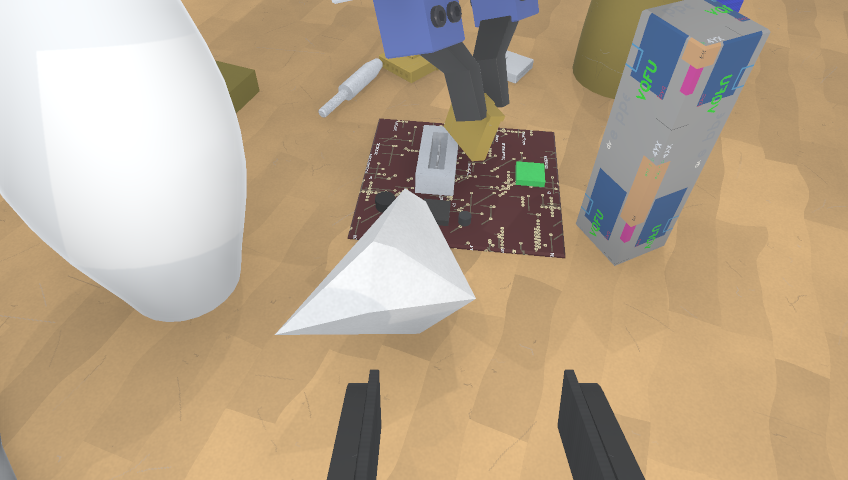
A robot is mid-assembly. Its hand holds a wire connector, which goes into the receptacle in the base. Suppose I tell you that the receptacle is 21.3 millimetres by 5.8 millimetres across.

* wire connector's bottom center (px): [463, 143]
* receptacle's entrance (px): [438, 150]
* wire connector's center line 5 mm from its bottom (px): [467, 131]
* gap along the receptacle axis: 3.8 mm
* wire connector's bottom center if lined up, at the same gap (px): [438, 141]
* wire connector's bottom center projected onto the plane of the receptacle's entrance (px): [462, 152]
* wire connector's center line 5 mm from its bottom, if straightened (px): [464, 132]
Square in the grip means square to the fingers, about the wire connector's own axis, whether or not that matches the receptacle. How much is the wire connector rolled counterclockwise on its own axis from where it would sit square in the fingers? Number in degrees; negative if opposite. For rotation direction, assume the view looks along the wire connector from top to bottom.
-27
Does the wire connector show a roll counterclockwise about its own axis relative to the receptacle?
yes
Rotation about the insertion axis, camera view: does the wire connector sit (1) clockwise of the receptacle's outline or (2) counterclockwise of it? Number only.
2
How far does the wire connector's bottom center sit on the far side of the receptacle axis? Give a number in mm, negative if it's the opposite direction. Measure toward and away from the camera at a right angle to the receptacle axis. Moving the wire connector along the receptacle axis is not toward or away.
-0.3
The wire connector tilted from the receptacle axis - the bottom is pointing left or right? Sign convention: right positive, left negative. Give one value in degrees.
-14
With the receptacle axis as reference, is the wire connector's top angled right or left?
right
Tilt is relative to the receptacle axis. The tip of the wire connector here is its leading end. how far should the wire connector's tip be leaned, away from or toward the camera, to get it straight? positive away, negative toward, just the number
+6°
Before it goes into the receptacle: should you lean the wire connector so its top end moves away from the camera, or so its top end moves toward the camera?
toward
